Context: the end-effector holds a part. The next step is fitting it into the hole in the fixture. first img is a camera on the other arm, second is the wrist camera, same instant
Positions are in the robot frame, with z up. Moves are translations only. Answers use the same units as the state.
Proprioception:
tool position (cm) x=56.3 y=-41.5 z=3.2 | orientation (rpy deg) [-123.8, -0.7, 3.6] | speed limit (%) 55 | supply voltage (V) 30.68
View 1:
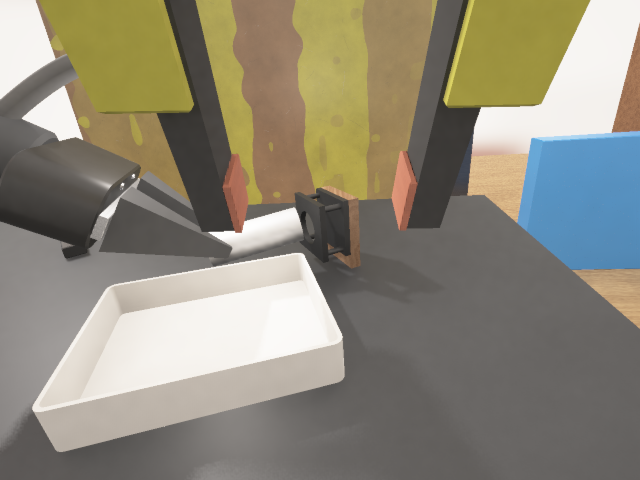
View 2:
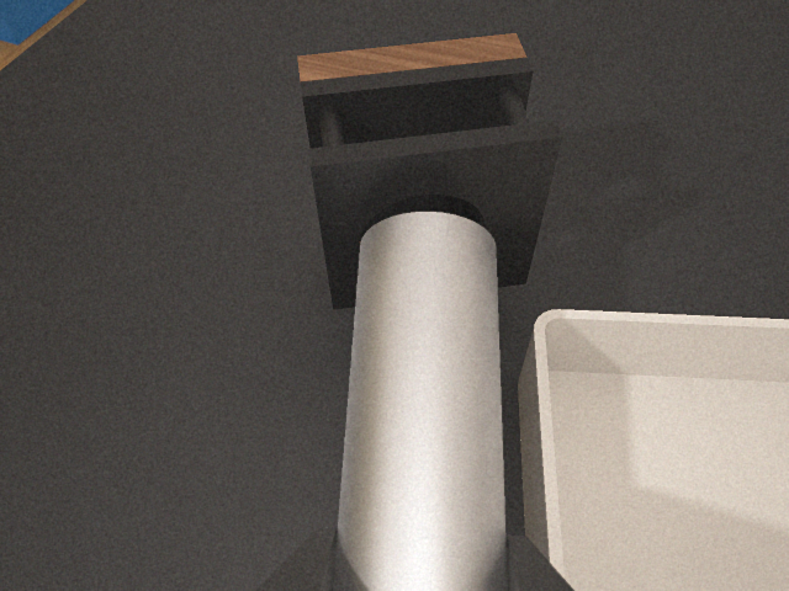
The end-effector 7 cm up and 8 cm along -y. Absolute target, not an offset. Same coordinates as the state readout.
x=56.3 y=-49.5 z=10.2
